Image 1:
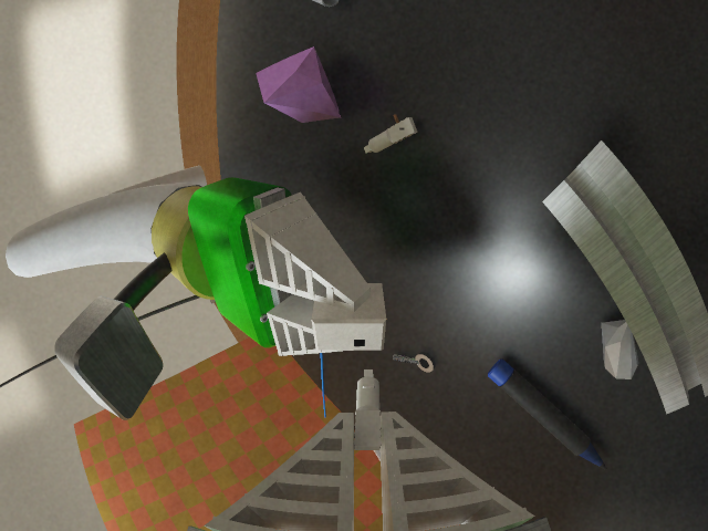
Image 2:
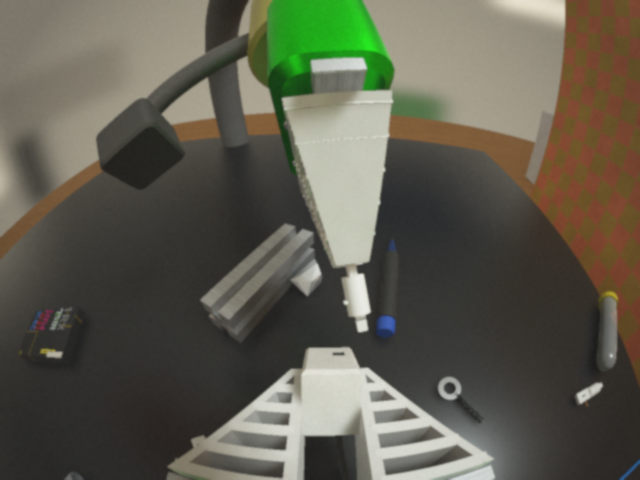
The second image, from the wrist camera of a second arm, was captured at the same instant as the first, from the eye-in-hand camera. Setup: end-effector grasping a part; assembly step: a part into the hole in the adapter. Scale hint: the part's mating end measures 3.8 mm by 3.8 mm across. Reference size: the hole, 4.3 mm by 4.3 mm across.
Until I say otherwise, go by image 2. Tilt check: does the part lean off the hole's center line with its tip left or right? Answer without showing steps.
right
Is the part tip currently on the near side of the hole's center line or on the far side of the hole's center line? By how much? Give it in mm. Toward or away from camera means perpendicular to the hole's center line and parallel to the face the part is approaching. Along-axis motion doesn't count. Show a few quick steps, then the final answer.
Image 2: tip at (362, 330), hole at (338, 353)
Image 1: tip at (368, 372), hole at (359, 343)
Let g be the gap along the axis, d the offset away from image 2's camera, and s the offset to the right in image 2
s ≈ 9.2 mm
In image 2 it looks 9.4 mm out along the axis: 0.96 g + 0.28 d - 0.01 s = 9.4
In image 1 it looks 3.5 mm across the axis (right is positive): 0.99 d - 0.14 s = 3.5
Solving: g = 8.5 mm, d = 4.8 mm
So: 4.8 mm to the far side
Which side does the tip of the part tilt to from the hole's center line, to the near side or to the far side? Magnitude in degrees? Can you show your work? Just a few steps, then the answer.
If it were straight, the part would be seen about 79° from end-on
It's seen about 75° from end-on
Its tail end leans 79 - 75 = 4° to the near side, so its tip points to the far side
So: 4° to the far side
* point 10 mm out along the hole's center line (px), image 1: (360, 361)
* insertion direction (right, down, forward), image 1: [0.00, -0.55, 0.84]
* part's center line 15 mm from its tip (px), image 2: (355, 293)
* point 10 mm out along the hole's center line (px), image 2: (338, 328)
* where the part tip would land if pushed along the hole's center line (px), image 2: (362, 350)
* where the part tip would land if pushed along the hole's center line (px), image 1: (367, 357)
